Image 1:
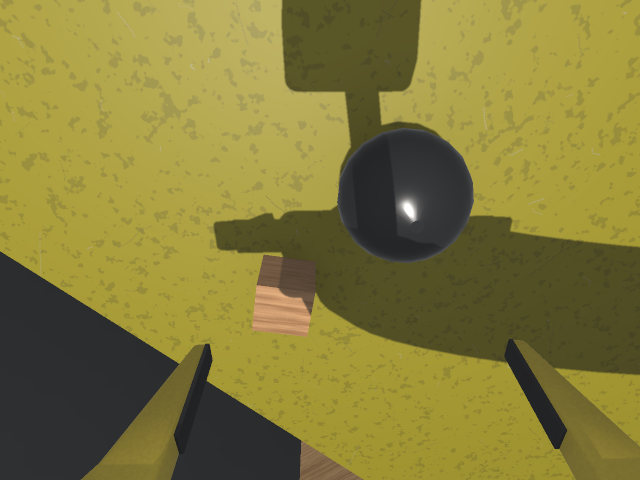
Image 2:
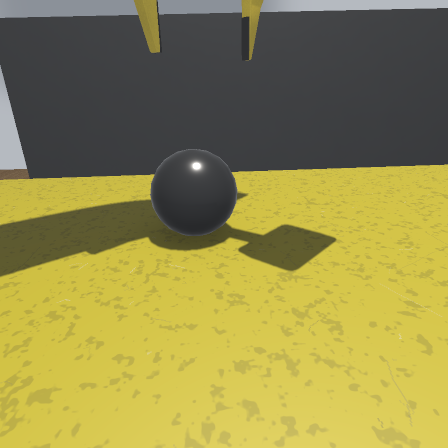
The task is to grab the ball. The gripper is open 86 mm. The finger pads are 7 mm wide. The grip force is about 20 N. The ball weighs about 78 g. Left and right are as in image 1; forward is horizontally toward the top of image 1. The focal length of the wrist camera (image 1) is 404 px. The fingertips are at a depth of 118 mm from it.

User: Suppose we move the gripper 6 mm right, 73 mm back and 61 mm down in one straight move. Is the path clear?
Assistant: Yes

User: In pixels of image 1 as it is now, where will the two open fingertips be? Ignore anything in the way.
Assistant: (268, 370) and (437, 368)

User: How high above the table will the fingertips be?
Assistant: 62 mm

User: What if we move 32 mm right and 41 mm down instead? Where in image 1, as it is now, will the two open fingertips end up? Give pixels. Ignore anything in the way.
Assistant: (319, 273) and (545, 269)
